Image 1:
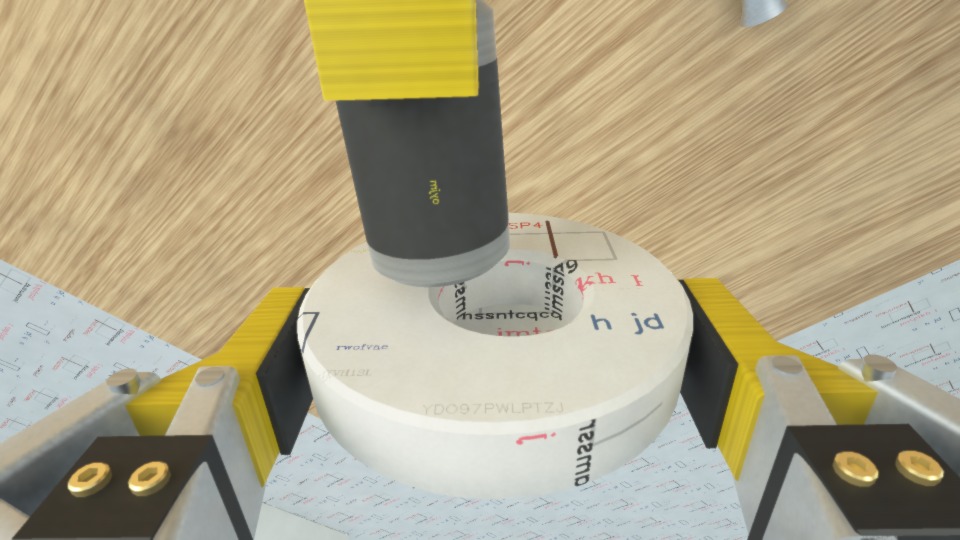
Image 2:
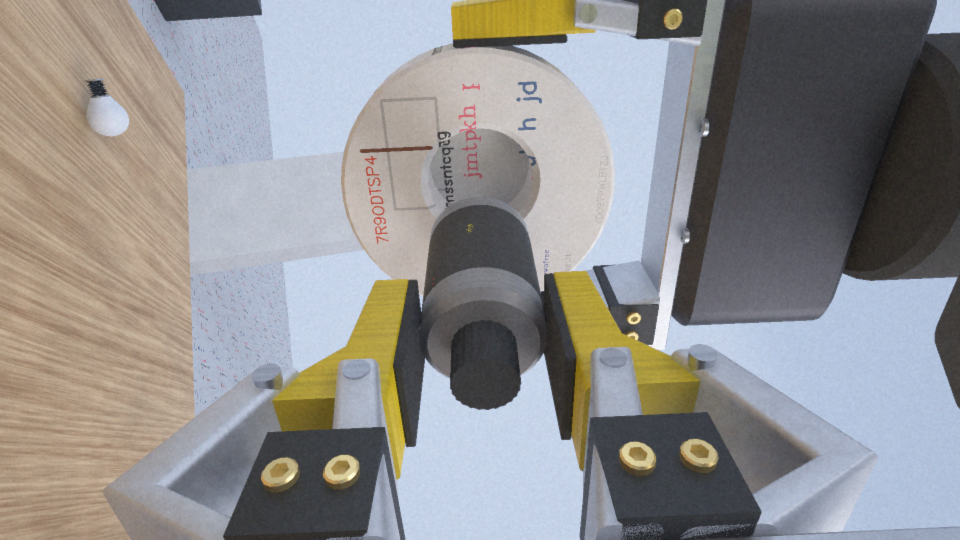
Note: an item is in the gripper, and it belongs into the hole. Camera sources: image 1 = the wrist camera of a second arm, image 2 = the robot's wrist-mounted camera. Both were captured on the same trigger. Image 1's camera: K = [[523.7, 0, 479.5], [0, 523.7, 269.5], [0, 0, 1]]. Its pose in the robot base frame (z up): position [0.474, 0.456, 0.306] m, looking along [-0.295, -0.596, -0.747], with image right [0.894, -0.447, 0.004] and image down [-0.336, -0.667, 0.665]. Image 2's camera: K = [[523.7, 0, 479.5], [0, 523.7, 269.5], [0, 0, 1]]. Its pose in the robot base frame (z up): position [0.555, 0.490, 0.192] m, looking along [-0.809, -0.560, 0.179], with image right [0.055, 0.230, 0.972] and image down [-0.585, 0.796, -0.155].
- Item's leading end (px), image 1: (441, 256)
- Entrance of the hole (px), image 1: (510, 286)
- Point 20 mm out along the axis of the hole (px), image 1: (510, 199)
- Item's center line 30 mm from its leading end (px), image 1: (420, 111)
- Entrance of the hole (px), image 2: (480, 183)
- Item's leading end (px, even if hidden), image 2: (479, 238)
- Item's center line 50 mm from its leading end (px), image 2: (484, 353)
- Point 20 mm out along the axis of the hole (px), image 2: (482, 210)
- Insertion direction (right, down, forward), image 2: [-0.02, -0.50, 0.87]
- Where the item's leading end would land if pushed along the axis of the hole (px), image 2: (479, 227)
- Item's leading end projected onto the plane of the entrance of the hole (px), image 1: (444, 285)

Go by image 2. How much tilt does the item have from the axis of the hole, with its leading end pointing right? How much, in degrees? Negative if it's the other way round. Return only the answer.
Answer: 0

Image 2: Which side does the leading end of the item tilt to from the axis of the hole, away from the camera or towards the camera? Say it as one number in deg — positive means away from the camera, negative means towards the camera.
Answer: -3

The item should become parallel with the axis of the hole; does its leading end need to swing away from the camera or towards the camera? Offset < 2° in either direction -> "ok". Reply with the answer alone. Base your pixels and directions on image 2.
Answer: Away

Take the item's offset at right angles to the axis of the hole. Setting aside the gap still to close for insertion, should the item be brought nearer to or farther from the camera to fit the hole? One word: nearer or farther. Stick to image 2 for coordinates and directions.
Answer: nearer

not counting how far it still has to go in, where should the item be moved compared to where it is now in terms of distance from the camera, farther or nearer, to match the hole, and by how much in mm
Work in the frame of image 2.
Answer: nearer, 14 mm

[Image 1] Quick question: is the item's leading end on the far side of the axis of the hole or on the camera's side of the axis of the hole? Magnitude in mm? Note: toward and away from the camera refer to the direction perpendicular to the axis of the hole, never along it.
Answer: Far side, 2 mm
